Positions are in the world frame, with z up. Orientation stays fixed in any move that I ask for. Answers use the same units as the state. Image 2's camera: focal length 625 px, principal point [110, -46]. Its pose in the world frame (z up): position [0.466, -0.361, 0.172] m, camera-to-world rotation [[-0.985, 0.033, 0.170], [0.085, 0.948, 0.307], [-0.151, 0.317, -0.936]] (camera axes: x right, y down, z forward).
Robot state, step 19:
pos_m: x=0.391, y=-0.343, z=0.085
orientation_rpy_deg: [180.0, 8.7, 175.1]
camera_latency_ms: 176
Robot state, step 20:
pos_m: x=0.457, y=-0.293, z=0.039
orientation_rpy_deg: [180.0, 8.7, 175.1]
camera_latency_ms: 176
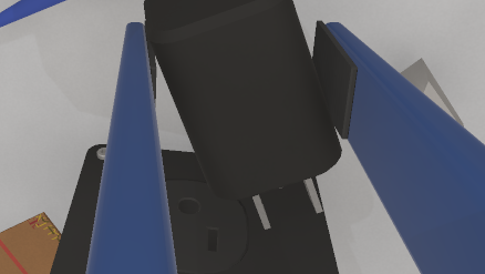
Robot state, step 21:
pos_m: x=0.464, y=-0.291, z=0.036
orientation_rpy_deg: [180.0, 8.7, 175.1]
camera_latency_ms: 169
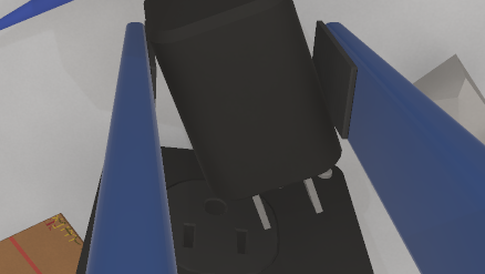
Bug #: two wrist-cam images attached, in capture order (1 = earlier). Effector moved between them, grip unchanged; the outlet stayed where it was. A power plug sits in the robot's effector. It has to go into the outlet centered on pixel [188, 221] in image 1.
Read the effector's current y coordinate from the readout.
-0.291 m
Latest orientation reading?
[180.0, 8.7, 175.1]
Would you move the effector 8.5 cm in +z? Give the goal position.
x=0.464, y=-0.291, z=0.121
